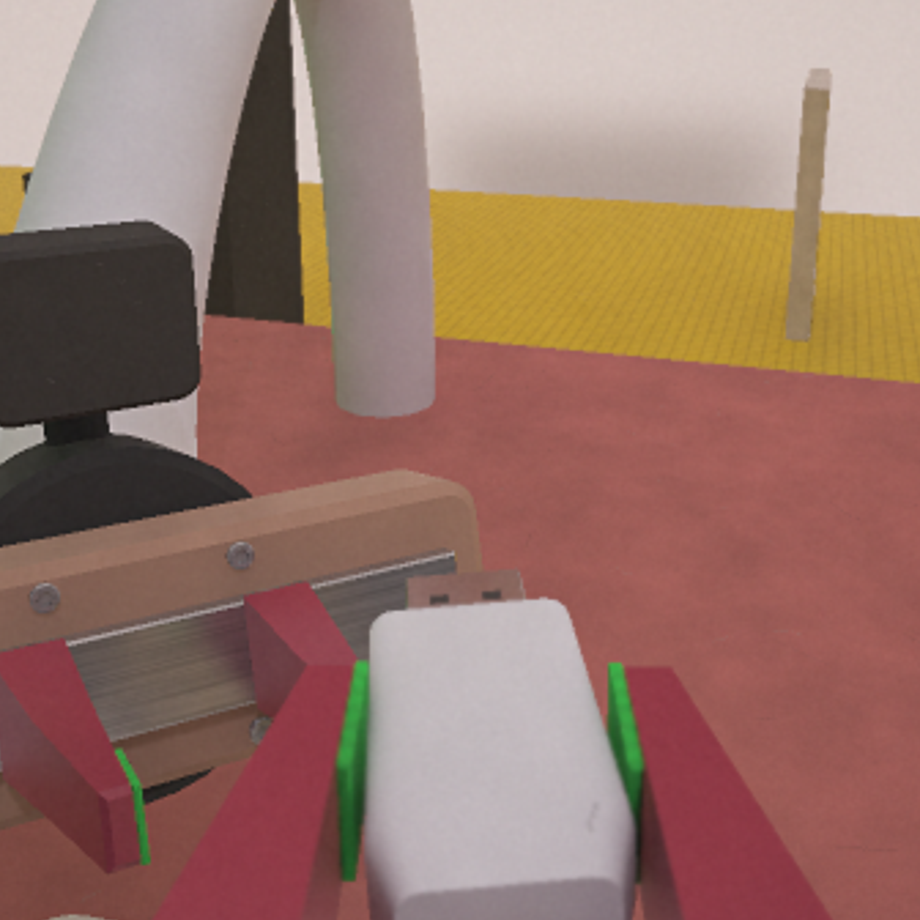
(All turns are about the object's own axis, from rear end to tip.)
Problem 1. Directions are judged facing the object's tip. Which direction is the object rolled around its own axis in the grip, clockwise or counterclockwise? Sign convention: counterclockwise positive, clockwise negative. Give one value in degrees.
-3
